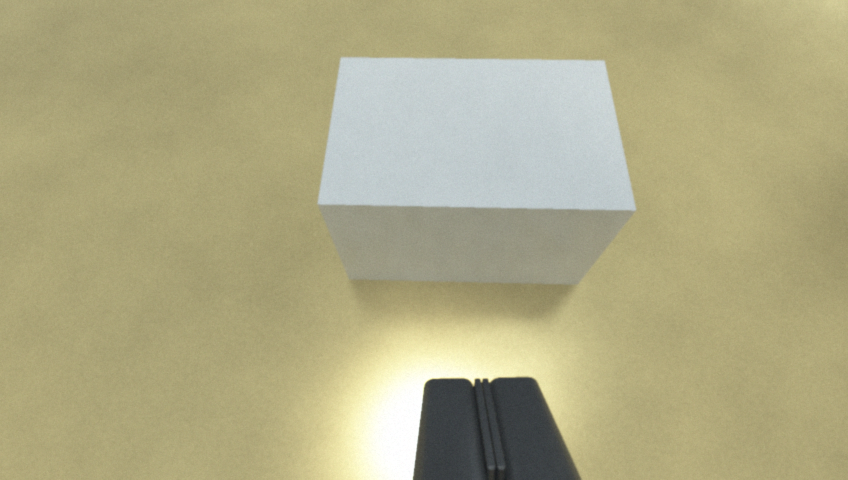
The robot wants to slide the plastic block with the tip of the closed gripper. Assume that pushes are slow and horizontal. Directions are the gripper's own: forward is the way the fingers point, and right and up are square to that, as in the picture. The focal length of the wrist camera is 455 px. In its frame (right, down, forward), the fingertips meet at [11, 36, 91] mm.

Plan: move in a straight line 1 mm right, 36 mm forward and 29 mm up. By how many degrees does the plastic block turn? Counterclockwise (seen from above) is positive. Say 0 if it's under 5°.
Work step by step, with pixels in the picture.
The push goes from [479, 419] to [468, 217].
In the picture, it goes mostly up.
The center of mass is at [466, 178]. Projected to the push's height, it's at [464, 193].
The push's line passes through the center of mass.
Pushing up, through the center of mass, slides it with almost no turn.
Answer: 0
